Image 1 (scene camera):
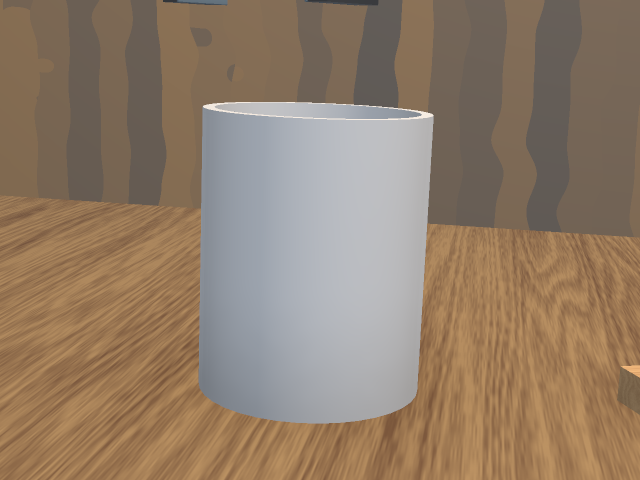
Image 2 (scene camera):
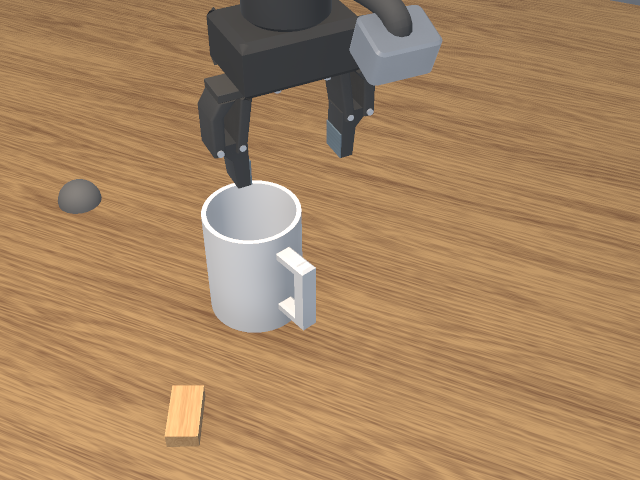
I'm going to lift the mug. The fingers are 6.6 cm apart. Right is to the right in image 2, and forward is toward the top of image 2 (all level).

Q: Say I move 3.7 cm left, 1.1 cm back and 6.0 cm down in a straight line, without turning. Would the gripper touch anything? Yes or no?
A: Yes
